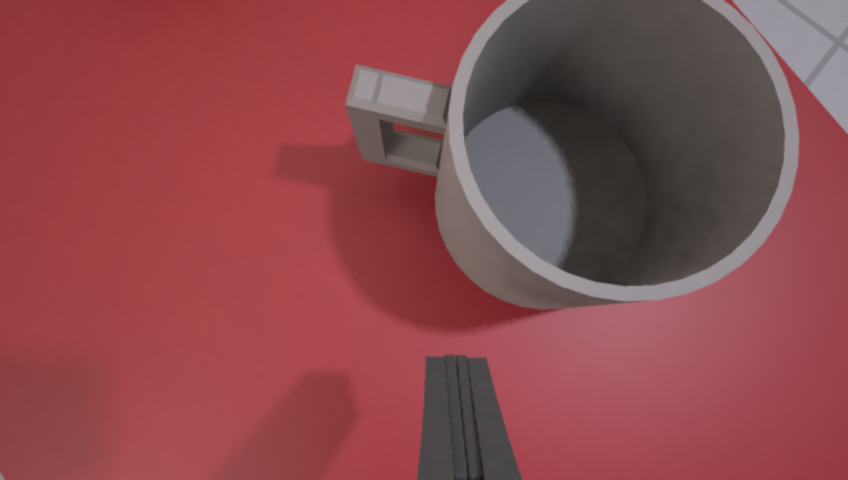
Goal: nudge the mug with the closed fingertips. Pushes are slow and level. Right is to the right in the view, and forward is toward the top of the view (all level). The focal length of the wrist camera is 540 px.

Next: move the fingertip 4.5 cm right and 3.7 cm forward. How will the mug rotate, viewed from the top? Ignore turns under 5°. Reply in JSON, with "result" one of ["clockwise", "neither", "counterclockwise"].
{"result": "counterclockwise"}

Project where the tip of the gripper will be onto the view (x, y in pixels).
[632, 230]

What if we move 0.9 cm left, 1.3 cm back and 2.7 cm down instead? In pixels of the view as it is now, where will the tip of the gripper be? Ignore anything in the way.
[416, 422]

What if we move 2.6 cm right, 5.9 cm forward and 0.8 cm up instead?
[563, 135]

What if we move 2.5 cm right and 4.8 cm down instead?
[519, 367]

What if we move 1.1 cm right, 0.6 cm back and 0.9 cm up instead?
[504, 417]

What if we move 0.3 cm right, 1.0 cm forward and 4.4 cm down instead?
[452, 338]

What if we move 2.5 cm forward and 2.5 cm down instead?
[446, 285]
